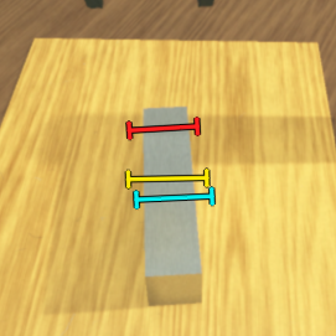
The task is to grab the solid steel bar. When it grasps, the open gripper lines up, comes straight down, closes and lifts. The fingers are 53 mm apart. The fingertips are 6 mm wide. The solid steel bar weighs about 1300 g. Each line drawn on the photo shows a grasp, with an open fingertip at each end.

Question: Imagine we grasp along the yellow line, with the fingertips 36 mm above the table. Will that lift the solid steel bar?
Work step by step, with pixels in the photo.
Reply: Open fingertips: (128, 179) and (206, 177)
Way in: clear.
Between the pads: nothing. They close 4 mm short of it.
Answer: No
